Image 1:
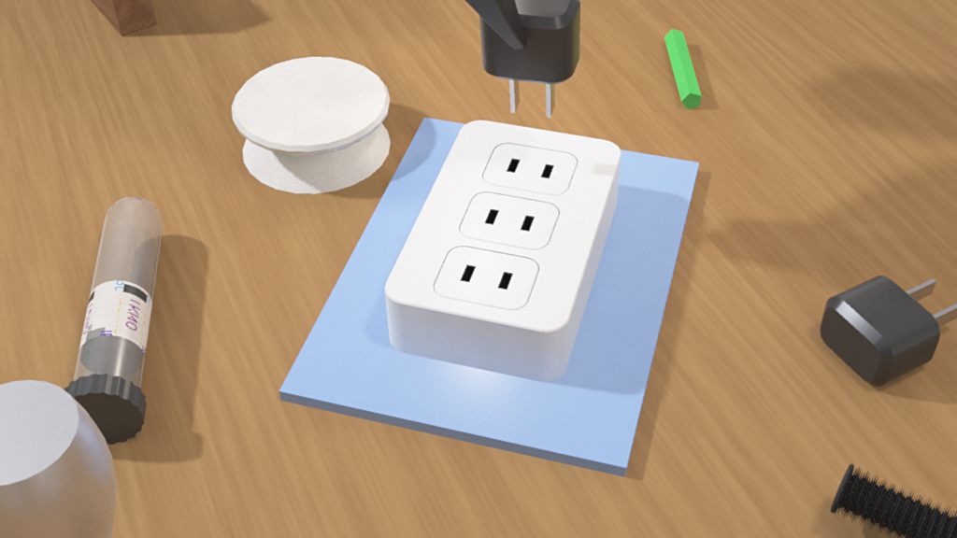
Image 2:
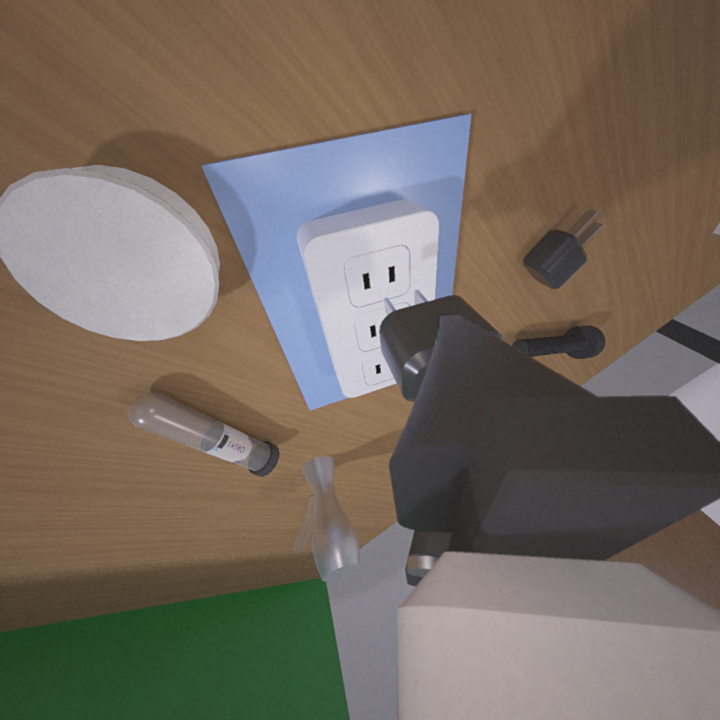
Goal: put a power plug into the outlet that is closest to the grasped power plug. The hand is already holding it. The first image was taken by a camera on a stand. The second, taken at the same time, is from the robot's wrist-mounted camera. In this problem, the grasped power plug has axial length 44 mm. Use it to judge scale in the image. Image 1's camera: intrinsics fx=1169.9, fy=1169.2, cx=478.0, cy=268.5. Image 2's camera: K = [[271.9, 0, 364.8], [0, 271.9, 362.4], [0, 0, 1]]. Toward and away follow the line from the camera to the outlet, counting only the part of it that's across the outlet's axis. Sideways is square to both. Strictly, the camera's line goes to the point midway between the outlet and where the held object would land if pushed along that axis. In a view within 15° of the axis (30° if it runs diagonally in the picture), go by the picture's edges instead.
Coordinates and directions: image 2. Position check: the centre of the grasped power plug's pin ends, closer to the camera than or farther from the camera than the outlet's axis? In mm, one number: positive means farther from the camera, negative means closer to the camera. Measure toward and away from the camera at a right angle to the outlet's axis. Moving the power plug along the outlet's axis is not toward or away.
-1
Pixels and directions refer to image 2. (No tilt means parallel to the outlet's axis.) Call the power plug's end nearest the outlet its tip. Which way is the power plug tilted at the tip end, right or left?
Right
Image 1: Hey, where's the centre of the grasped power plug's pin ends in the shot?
(532, 110)
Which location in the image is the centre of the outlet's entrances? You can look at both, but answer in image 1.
(530, 168)
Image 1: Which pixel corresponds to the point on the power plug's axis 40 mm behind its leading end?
(529, 10)
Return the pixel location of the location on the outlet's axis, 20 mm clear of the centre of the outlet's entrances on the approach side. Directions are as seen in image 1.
(531, 123)
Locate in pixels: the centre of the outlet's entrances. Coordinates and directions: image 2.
(379, 277)
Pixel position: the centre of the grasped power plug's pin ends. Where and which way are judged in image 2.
(400, 300)
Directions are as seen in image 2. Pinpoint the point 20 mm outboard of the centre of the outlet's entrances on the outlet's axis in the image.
(396, 297)
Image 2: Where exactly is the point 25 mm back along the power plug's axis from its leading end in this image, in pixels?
(428, 337)
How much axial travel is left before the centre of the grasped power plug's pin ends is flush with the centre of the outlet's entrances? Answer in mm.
25 mm
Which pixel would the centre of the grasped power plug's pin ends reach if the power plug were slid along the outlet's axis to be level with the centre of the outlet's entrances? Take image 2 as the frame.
(379, 275)
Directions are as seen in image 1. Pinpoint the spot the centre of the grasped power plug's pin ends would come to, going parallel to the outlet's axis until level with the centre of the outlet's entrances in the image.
(531, 166)
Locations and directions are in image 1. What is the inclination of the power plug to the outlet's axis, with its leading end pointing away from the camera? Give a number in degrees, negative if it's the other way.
1
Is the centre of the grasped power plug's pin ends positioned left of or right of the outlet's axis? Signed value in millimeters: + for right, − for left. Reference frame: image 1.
0
